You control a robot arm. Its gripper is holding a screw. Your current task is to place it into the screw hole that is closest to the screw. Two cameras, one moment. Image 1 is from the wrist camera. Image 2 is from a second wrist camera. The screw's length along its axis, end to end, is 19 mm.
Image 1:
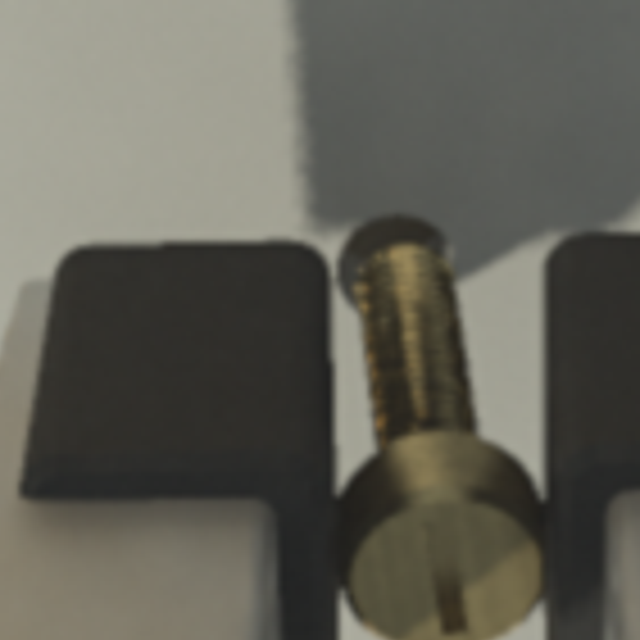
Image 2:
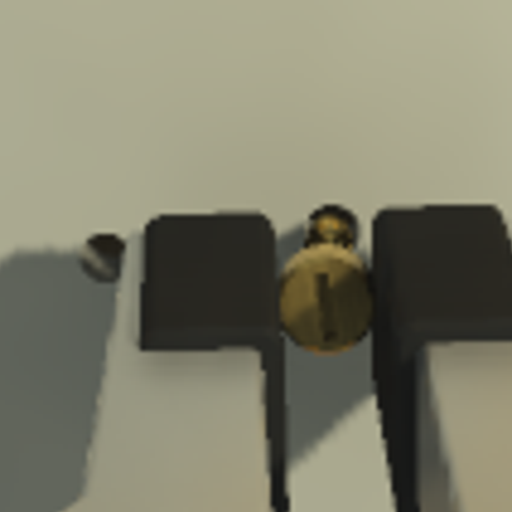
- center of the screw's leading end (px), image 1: (405, 284)
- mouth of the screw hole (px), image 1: (395, 269)
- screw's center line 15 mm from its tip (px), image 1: (437, 512)
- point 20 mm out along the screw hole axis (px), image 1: (438, 512)
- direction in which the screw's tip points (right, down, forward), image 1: [-0.04, -0.63, 0.77]
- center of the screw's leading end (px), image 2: (328, 238)
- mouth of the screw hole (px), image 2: (332, 231)
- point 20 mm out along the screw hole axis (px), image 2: (329, 335)
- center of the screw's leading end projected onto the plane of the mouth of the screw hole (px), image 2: (329, 231)
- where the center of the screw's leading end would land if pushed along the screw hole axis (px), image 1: (402, 267)
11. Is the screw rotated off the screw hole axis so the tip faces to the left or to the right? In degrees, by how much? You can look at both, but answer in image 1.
right, 1.3°
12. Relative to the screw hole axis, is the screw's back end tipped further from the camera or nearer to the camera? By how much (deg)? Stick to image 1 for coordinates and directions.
further, 7.7°
